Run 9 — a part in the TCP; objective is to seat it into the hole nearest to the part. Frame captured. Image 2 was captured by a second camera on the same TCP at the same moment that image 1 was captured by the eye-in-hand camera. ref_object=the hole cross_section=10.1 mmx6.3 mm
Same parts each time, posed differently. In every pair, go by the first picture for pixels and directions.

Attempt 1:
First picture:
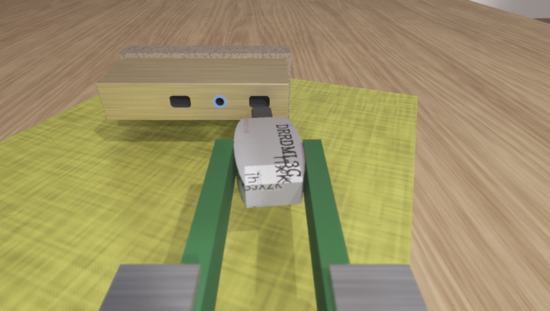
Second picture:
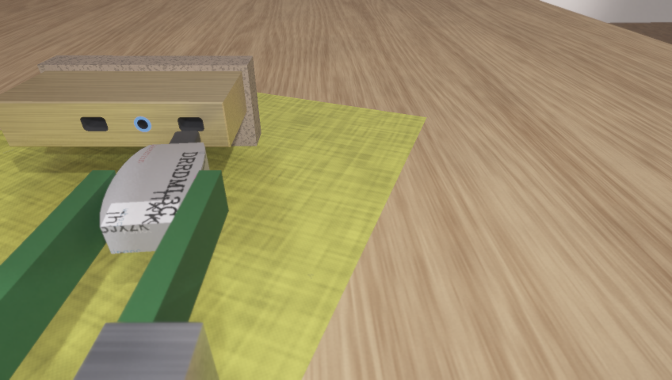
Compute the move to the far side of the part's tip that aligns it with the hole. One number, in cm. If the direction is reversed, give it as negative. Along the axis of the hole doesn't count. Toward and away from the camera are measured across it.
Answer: -0.12
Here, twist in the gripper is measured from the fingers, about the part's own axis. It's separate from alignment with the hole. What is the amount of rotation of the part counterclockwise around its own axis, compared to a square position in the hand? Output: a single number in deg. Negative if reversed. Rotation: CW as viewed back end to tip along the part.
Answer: 0
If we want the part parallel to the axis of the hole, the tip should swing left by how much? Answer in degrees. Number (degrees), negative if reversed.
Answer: -6
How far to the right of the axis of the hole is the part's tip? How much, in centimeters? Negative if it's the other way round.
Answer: 0.13

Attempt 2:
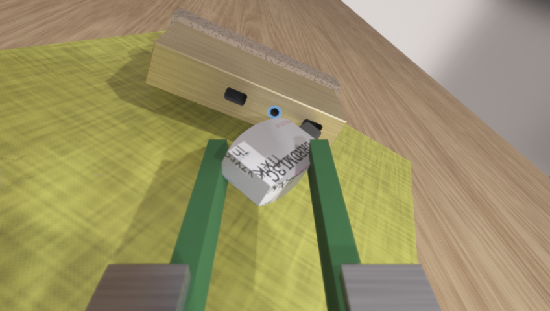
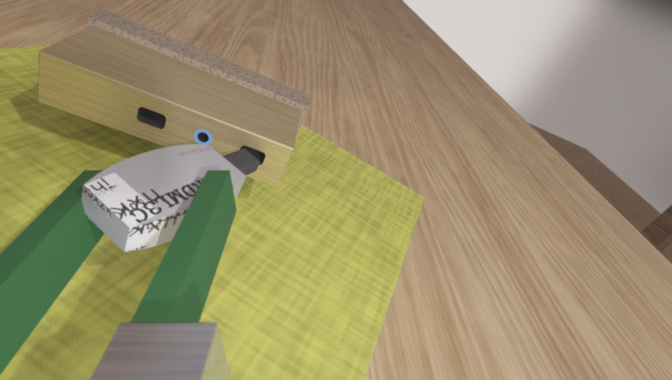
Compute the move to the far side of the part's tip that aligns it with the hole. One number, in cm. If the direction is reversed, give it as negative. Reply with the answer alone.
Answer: 0.02
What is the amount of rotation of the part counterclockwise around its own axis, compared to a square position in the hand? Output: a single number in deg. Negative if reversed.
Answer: -30
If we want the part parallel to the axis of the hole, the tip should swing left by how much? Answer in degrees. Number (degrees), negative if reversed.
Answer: 24
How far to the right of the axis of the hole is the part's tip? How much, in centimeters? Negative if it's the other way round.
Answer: -0.01

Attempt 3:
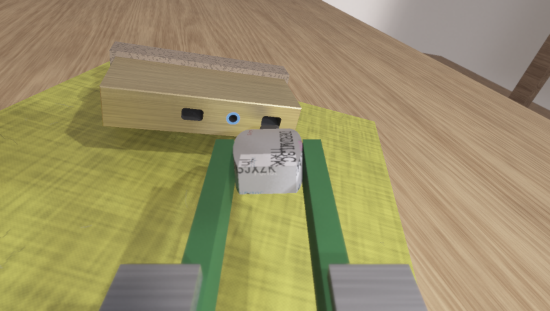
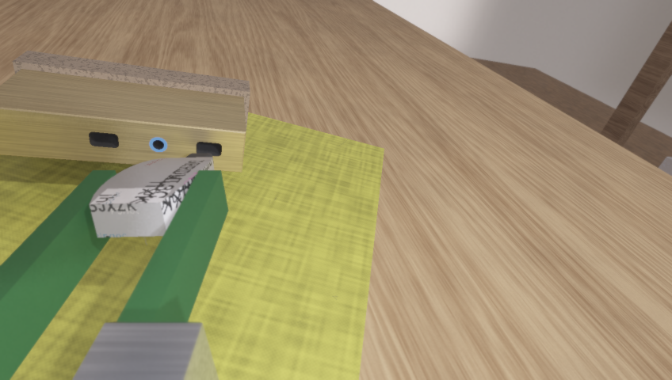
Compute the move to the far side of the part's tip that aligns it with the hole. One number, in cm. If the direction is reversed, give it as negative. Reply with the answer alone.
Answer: 0.09
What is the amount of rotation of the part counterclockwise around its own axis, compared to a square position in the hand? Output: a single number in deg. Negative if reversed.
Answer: 1
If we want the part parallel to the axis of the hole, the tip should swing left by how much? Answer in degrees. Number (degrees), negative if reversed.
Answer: 6
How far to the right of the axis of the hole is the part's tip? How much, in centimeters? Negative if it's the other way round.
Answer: -0.22

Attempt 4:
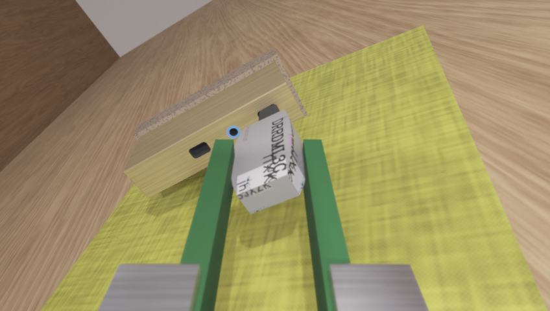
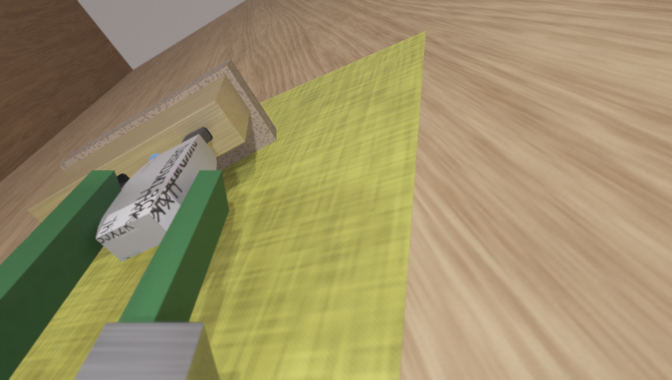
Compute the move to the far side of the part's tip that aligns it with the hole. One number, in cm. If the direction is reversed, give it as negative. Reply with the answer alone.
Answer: 0.13
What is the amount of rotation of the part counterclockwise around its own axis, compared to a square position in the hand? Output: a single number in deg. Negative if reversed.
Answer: 27
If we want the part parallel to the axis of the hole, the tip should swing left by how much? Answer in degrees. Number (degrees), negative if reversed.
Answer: 8
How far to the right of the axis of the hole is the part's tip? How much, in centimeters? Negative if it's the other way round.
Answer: 0.07

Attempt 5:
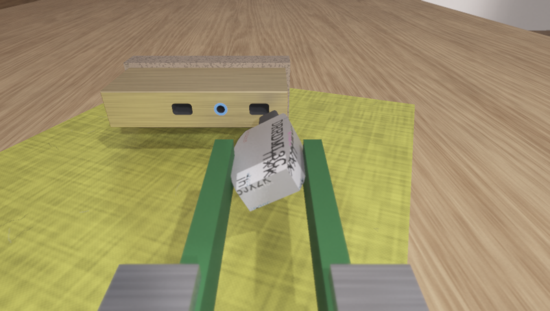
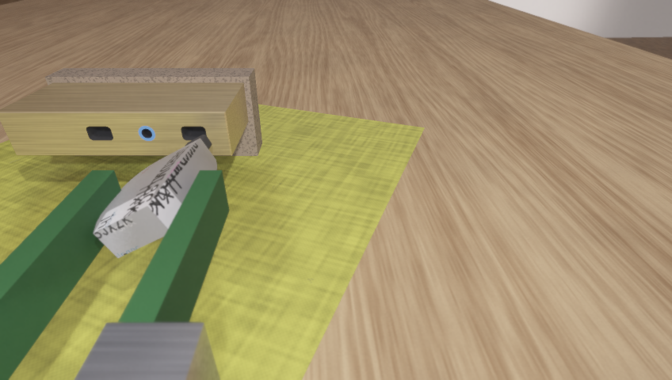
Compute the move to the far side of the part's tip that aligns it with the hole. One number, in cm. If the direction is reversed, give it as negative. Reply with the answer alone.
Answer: 0.05
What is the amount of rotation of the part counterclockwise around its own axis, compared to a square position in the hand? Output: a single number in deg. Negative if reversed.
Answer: 27
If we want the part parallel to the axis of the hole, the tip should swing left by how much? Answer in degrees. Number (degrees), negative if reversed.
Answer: 0
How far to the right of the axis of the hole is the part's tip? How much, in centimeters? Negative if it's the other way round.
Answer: 0.53

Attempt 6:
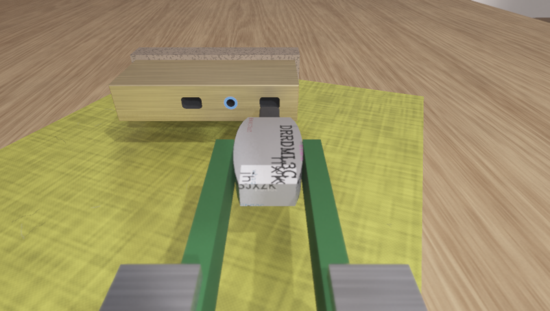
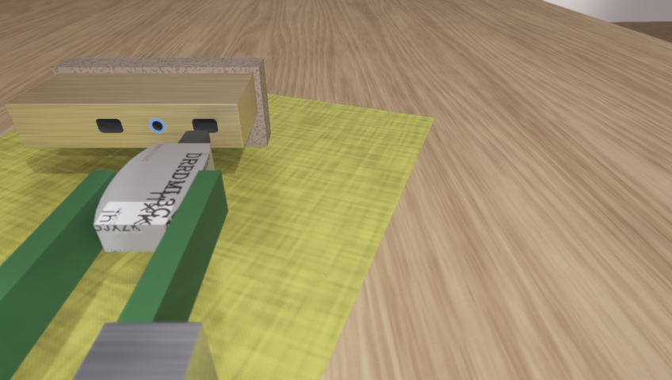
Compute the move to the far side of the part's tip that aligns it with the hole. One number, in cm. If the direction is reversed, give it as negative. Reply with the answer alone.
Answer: 0.00
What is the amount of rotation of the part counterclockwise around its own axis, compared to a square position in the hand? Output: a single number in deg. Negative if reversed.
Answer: 0
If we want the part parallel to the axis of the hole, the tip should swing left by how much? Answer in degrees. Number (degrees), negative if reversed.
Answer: 0
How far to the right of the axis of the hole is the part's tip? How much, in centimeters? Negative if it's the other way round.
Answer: 0.00
